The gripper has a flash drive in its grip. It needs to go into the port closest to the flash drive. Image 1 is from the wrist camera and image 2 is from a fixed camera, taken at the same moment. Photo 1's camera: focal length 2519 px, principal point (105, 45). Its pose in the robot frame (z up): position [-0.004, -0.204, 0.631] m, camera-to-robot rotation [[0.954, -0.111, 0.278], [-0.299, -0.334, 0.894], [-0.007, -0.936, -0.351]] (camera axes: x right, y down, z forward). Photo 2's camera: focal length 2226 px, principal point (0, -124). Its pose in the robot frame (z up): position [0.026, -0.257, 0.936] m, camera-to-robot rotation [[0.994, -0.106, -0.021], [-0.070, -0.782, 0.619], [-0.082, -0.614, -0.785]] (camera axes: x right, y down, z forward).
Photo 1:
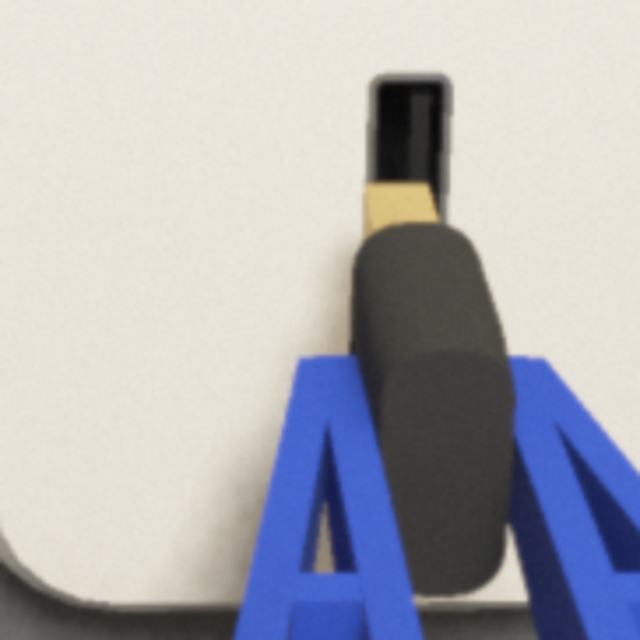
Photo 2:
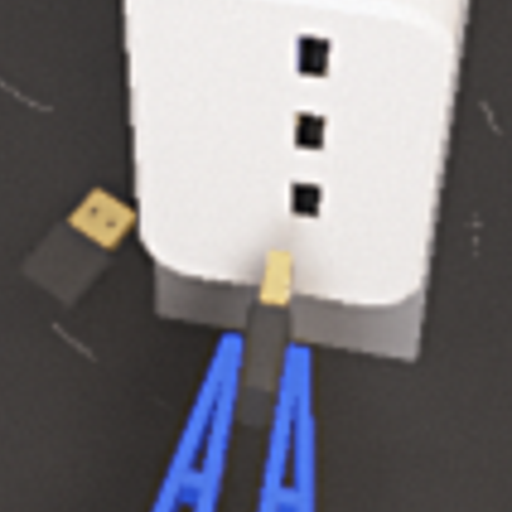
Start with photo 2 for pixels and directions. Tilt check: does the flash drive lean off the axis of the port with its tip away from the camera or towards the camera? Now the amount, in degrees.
0 degrees
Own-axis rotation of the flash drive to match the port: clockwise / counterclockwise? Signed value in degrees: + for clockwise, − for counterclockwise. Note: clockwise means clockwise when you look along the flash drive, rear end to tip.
0
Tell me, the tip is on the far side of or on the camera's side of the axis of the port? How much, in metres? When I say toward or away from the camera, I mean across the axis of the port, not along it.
0.0020 m to the far side
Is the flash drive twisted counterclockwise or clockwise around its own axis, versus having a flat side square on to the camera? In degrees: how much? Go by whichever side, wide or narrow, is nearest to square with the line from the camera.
Unclear from this view: somewhere between 11 degrees clockwise and 25 degrees counterclockwise. A closer look or another angle would help.
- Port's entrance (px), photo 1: (408, 158)
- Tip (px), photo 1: (392, 261)
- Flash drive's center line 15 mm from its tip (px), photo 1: (417, 362)
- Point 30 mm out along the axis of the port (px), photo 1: (461, 344)
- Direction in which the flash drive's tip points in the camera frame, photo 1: [0.00, -0.35, 0.94]
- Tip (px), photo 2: (280, 265)
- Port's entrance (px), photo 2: (305, 199)
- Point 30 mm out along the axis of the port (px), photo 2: (281, 339)
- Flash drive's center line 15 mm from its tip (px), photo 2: (268, 336)
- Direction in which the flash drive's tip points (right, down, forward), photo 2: [0.23, -0.78, 0.58]
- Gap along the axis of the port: 0.0139 m
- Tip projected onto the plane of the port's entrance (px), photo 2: (292, 202)
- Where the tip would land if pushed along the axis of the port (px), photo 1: (372, 181)
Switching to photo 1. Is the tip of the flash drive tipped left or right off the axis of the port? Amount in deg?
0 degrees
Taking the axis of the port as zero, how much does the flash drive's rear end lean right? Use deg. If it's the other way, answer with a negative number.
0
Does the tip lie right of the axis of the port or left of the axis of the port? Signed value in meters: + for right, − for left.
-0.0030
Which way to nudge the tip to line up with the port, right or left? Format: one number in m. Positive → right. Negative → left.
0.0030
